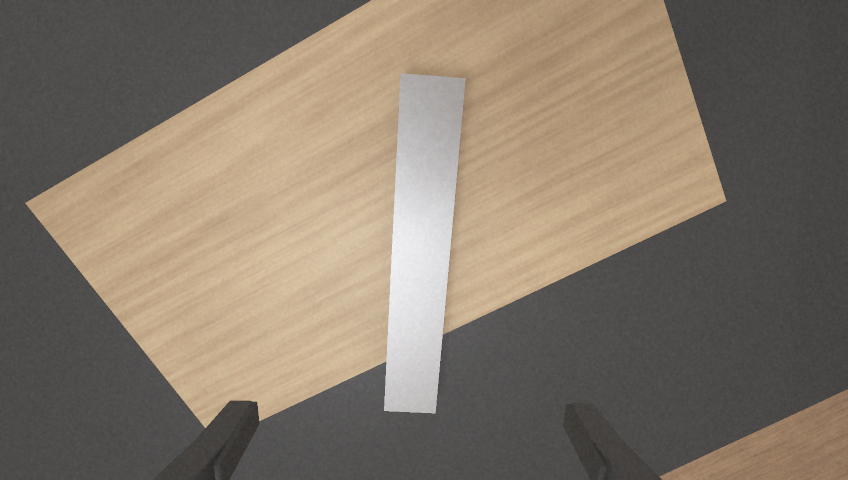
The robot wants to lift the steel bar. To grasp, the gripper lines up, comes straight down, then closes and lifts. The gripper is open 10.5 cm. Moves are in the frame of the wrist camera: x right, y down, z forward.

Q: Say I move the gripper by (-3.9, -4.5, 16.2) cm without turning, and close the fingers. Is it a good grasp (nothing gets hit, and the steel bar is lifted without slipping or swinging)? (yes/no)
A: no
